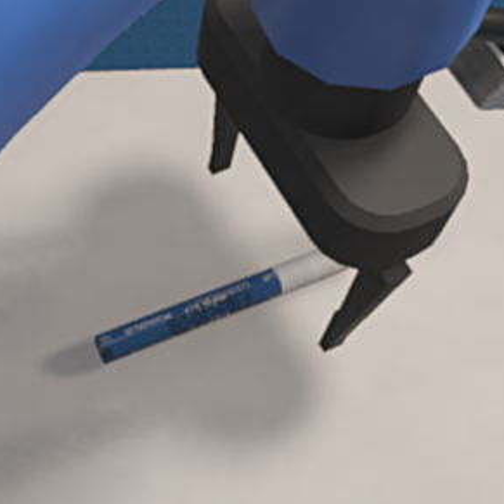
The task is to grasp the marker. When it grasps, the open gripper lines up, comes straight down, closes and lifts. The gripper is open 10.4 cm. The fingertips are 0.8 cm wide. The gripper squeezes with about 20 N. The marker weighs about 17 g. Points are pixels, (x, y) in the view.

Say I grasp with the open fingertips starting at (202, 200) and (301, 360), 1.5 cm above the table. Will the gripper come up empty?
Yes.
